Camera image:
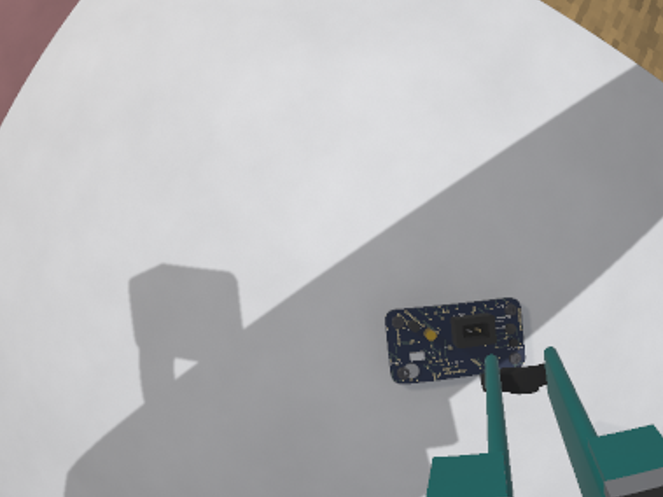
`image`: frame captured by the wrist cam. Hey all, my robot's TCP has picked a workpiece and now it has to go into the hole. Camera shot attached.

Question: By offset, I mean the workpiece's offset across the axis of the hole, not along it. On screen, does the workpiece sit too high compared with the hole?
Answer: No
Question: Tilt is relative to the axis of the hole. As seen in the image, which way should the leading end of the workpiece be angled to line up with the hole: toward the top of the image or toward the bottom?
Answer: top
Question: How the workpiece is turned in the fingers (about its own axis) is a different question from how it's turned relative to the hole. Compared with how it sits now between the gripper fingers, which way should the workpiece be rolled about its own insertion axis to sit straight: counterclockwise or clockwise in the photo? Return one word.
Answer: clockwise
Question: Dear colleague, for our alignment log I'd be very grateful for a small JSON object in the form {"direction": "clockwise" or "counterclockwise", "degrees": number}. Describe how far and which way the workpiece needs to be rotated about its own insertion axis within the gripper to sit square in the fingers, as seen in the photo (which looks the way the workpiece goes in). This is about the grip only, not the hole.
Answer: {"direction": "clockwise", "degrees": 6.6}
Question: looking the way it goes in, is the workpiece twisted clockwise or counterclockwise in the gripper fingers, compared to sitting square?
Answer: counterclockwise
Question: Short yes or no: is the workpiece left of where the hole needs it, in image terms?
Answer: Yes
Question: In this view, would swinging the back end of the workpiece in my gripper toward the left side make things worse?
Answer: No
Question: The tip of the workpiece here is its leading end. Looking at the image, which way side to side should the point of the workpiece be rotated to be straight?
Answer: Right
